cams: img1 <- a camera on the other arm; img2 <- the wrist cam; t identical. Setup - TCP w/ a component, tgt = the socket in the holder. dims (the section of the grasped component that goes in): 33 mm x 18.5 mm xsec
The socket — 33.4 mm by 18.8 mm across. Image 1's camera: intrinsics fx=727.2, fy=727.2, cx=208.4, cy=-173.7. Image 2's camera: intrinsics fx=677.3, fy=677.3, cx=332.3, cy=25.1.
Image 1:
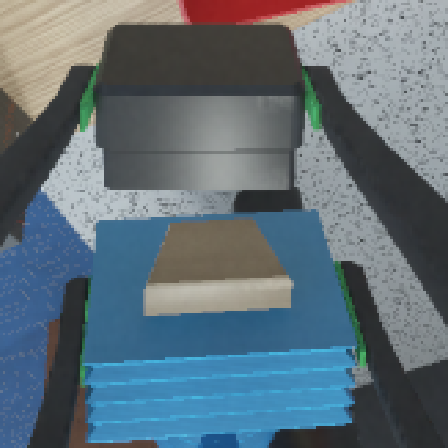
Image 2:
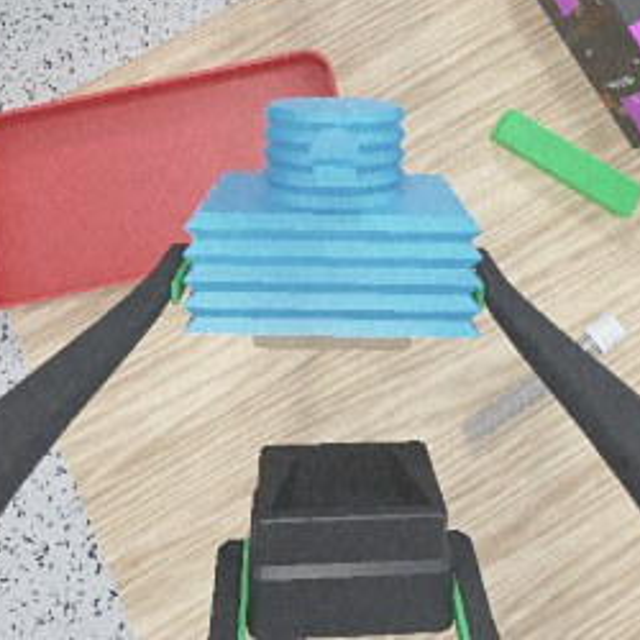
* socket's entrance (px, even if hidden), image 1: (199, 151)
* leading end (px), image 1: (215, 248)
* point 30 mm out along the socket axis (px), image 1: (199, 266)
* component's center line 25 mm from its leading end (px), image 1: (214, 335)
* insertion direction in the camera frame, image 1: [0.01, -0.97, -0.23]
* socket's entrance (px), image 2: (347, 476)
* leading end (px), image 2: (331, 330)
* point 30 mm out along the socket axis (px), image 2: (349, 338)
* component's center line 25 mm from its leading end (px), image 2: (332, 218)
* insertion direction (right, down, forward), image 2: [-0.01, 1.00, 0.01]
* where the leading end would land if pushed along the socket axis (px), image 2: (329, 462)
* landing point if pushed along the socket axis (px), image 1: (216, 137)
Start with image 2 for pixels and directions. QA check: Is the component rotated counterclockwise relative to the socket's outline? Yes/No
No
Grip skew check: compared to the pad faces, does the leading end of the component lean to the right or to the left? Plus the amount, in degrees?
0°
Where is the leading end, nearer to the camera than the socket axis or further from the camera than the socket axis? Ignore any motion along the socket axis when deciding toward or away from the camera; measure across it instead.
further
